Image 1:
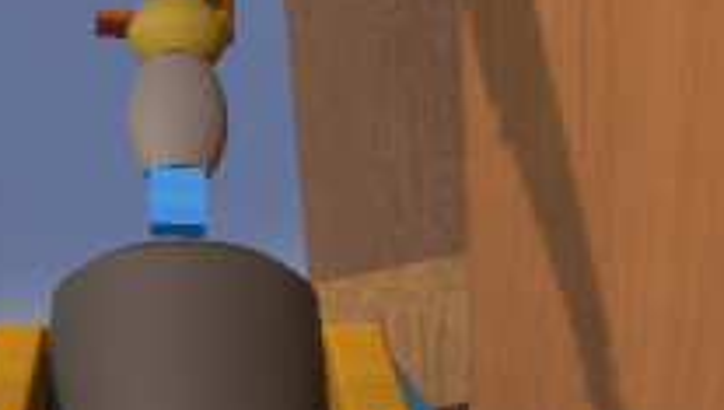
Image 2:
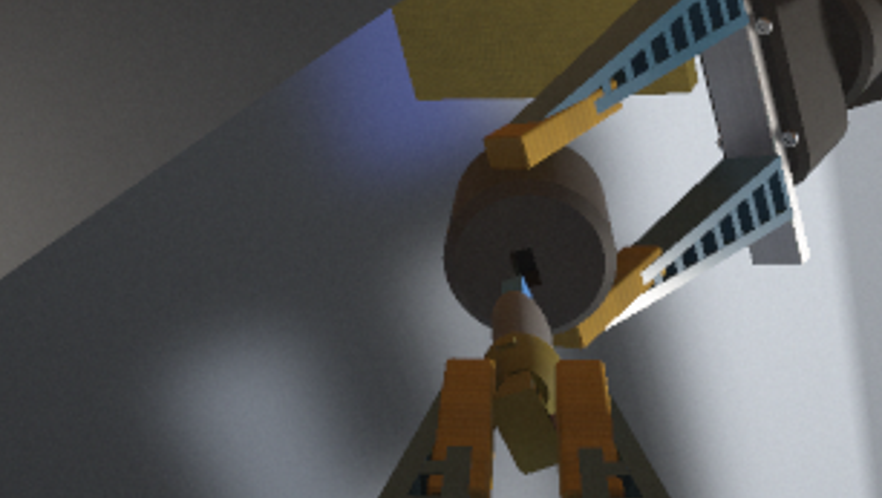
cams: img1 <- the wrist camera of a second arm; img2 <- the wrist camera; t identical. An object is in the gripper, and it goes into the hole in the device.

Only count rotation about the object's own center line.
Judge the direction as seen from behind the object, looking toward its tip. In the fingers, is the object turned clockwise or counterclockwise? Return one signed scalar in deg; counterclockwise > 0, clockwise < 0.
22
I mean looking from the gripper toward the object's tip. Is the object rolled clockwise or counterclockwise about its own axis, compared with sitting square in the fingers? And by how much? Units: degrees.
Counterclockwise, 22 degrees
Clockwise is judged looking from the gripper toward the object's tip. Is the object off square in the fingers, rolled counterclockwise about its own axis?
Yes
